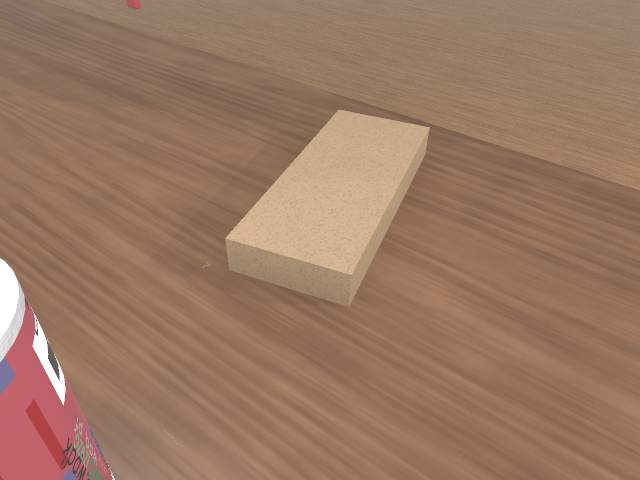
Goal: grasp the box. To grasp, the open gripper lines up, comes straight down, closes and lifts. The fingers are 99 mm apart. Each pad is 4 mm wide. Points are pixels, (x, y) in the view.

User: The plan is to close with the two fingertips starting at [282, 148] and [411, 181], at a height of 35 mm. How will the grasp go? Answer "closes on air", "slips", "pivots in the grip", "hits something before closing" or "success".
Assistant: closes on air
